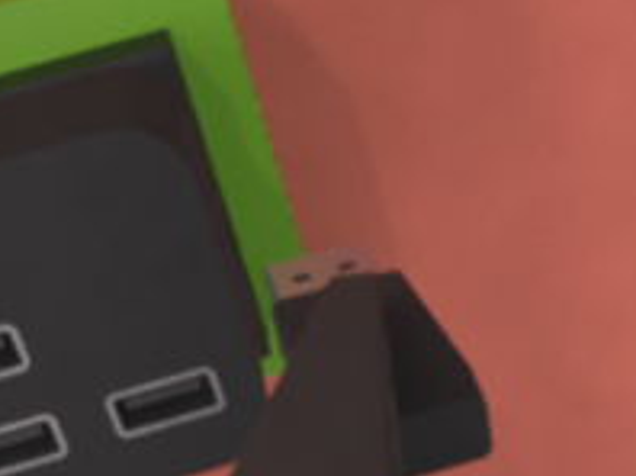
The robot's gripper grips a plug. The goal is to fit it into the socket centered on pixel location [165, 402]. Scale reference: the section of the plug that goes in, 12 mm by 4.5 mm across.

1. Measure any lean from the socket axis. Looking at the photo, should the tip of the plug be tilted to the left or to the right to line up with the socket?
To the right.

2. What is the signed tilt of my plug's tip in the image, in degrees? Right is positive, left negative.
-7°

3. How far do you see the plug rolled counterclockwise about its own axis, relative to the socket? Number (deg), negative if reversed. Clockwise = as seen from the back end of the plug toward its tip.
-5

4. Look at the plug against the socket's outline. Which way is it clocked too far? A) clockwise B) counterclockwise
A

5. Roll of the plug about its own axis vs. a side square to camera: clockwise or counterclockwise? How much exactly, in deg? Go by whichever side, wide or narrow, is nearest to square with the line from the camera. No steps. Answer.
Clockwise, 18°

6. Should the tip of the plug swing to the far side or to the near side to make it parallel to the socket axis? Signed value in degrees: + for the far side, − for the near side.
0

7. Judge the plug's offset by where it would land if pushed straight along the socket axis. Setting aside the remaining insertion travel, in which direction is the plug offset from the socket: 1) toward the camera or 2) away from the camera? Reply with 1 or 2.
1

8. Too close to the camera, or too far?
Too close.

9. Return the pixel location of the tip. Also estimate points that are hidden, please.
(316, 270)

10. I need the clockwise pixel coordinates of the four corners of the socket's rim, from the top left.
(110, 400), (207, 371), (219, 404), (124, 433)

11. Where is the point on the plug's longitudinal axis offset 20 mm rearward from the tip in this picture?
(359, 344)

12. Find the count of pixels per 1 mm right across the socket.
8.1

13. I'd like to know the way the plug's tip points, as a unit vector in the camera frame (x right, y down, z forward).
[-0.30, -0.45, 0.84]

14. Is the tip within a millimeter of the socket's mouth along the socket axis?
No

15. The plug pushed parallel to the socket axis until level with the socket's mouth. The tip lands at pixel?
(310, 248)

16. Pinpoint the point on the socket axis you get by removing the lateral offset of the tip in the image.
(166, 428)

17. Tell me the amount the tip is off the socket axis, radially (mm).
27.0 mm
